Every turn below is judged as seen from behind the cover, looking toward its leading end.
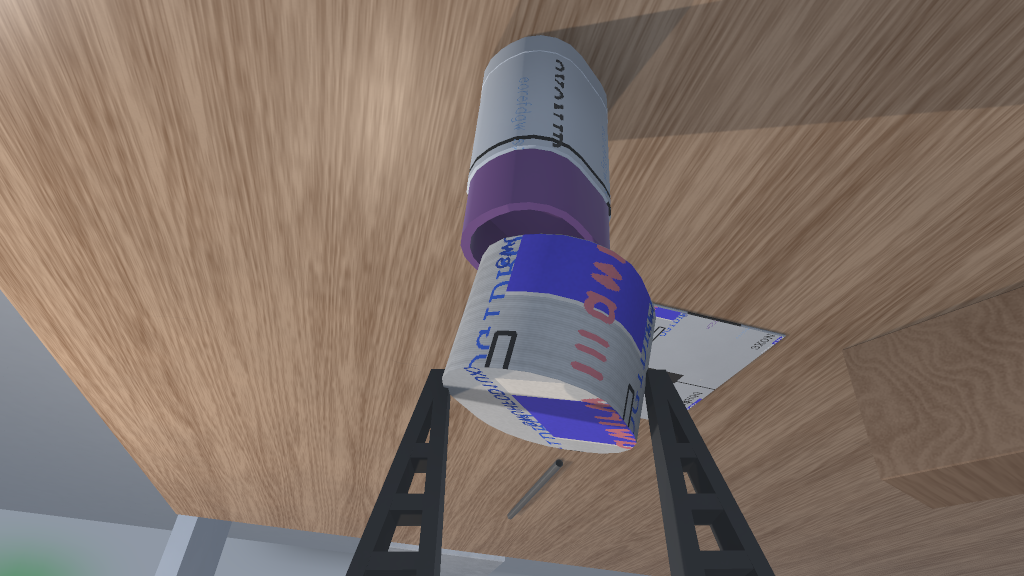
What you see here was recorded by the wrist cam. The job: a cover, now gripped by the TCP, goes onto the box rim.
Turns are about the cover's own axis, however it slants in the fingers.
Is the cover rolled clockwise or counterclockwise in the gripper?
counterclockwise
